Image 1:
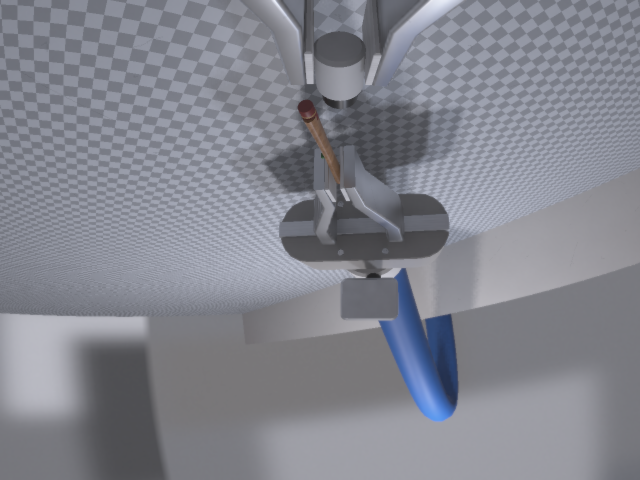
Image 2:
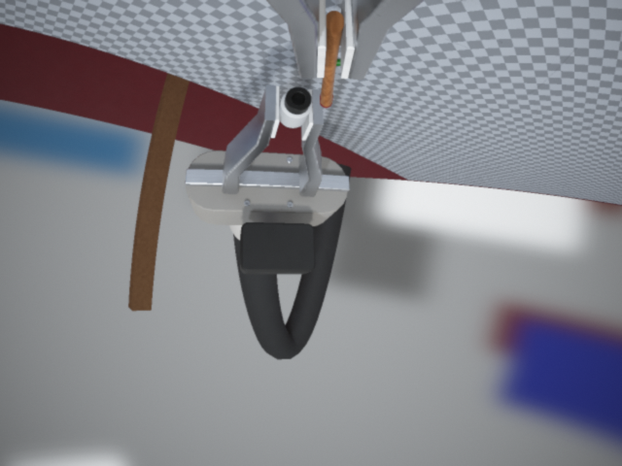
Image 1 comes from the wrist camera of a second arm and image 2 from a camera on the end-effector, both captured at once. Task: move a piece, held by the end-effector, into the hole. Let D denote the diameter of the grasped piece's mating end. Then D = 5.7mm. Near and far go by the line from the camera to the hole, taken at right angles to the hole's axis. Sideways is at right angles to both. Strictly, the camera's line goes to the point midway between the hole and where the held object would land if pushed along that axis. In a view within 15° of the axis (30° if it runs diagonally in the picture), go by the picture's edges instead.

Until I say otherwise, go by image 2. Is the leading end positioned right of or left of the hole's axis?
Right
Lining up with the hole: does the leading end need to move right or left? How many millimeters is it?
12 mm left
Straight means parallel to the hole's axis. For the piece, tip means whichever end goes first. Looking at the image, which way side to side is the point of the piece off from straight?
Right
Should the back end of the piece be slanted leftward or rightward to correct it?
It should be slanted rightward.
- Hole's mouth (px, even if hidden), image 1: [340, 95]
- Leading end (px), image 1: [305, 105]
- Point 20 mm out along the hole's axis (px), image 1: [340, 126]
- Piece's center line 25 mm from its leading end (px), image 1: [322, 140]
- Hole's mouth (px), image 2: [298, 98]
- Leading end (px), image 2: [325, 102]
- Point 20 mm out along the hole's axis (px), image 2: [305, 80]
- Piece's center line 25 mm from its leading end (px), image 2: [328, 78]
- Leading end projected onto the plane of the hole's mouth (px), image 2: [324, 104]
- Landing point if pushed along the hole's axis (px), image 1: [304, 101]
